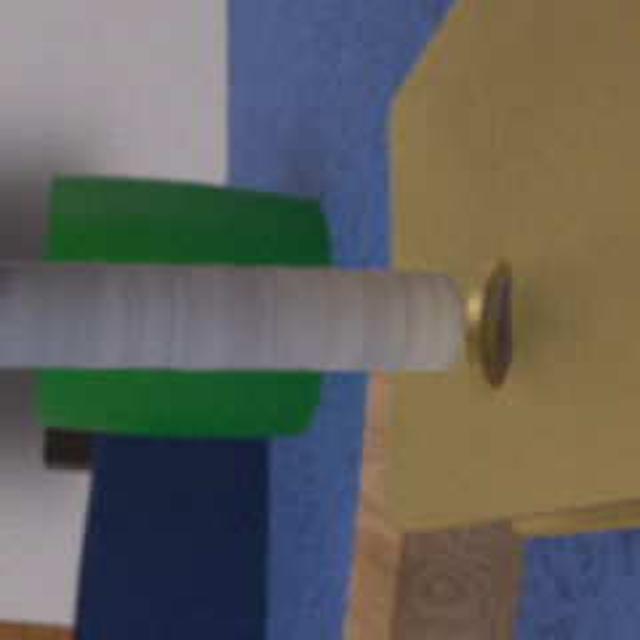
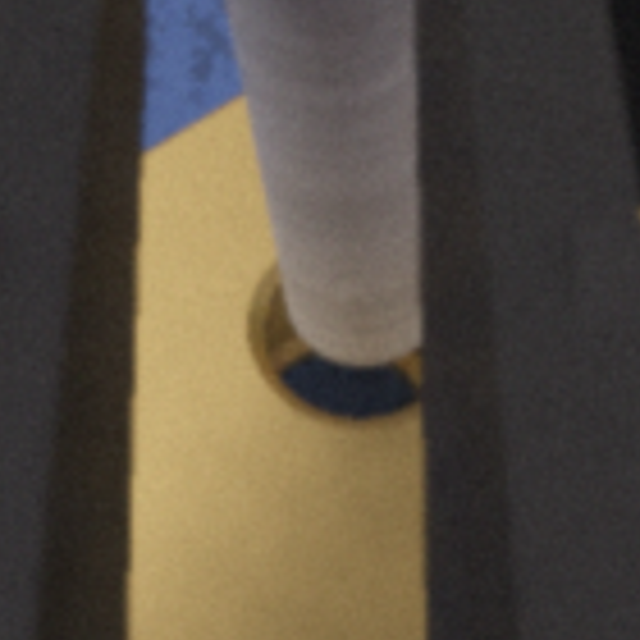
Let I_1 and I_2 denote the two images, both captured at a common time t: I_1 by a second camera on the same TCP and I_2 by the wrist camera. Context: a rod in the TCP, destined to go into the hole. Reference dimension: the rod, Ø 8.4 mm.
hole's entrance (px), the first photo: (490, 324)
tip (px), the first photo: (447, 321)
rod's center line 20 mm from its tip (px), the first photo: (225, 317)
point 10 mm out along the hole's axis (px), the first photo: (382, 316)
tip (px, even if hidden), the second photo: (365, 299)
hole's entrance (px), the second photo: (359, 326)
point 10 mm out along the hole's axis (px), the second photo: (372, 253)
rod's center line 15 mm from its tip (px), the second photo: (349, 175)
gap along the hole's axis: 4.0 mm
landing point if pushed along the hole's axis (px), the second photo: (360, 326)
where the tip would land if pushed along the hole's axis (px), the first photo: (490, 324)

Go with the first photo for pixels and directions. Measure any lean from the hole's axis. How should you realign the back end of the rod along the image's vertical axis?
Tilt it up

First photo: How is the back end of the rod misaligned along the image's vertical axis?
Tilted down

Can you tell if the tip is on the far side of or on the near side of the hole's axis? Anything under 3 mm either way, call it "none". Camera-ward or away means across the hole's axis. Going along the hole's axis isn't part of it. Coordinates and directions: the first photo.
none

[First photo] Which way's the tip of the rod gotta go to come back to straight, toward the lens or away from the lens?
Toward

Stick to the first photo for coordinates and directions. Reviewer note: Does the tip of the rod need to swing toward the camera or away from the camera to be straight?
The tip needs to swing 6.0° toward the camera.

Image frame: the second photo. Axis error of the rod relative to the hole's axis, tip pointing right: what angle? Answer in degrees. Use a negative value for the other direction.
6.6

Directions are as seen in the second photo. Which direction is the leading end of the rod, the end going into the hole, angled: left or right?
right
